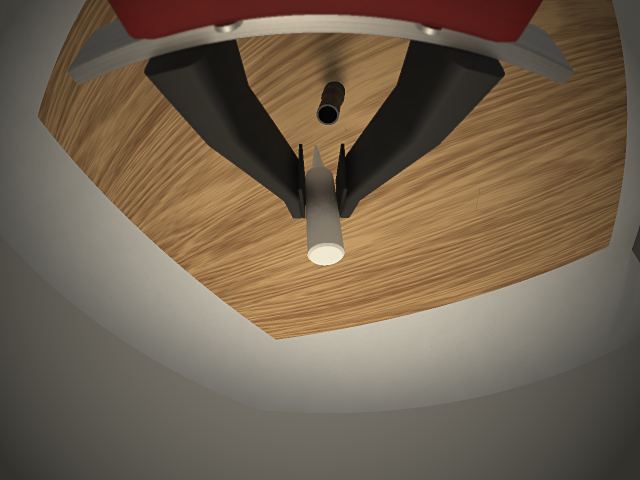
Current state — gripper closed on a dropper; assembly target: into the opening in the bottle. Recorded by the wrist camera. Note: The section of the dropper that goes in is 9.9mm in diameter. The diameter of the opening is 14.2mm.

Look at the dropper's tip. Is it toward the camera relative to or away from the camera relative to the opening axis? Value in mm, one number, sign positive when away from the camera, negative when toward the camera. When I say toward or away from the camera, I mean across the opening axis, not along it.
+9.7
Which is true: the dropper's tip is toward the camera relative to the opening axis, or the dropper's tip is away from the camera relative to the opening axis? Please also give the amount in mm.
9.7 mm away
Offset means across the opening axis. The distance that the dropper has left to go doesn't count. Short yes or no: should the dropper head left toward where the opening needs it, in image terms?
No
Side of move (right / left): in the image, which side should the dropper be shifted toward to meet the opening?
Right
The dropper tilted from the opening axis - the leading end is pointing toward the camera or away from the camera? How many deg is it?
4° toward
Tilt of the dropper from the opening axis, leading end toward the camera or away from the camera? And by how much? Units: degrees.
4° toward
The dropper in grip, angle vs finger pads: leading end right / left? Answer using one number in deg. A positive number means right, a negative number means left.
-2
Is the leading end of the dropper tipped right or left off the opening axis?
left
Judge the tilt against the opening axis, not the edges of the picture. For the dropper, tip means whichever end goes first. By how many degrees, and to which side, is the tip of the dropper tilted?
11° to the left
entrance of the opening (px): (327,114)
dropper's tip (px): (315,146)
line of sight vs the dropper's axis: 32°
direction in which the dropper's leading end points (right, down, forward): [-0.04, -0.79, 0.61]
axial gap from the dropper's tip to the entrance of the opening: 39.7 mm
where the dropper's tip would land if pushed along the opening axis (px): (322,125)
